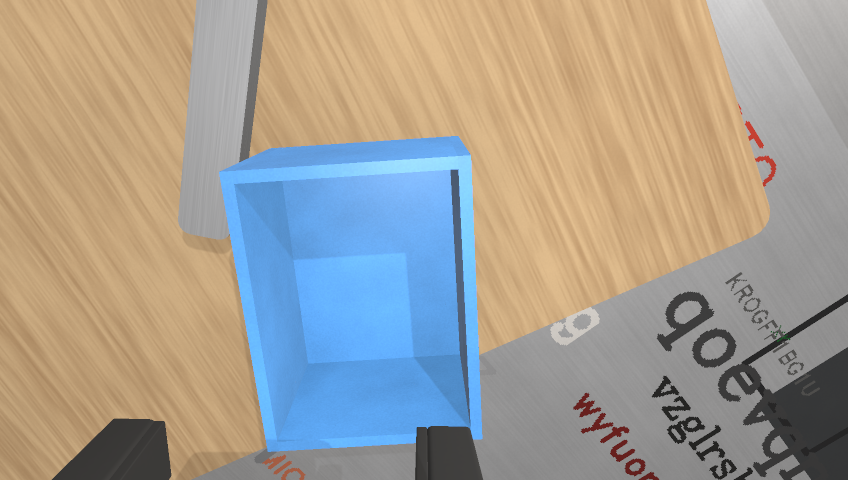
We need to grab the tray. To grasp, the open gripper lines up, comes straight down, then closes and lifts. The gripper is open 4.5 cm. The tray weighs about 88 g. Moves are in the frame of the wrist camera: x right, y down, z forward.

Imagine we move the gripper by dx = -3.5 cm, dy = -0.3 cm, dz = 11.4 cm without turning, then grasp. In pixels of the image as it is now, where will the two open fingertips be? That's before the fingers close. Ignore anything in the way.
(216, 328) and (331, 331)

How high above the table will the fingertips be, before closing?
2.8 cm

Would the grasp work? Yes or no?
Yes

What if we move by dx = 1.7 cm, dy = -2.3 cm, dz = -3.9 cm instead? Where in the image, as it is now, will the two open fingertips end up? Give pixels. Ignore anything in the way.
(158, 375) and (564, 385)

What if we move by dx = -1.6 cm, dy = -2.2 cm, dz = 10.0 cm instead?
(254, 283) and (376, 287)
